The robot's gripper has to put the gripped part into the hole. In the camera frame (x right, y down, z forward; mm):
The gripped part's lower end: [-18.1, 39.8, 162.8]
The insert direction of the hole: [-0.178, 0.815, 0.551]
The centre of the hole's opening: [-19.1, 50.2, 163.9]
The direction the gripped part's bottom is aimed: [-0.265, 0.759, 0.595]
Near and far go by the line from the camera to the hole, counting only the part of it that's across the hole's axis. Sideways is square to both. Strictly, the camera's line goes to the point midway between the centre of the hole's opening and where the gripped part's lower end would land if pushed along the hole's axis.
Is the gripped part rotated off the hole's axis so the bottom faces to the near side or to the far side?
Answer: far side

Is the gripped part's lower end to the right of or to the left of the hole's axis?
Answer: left

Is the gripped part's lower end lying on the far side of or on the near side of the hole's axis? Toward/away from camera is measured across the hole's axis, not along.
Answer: far side

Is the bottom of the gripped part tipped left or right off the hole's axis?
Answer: left
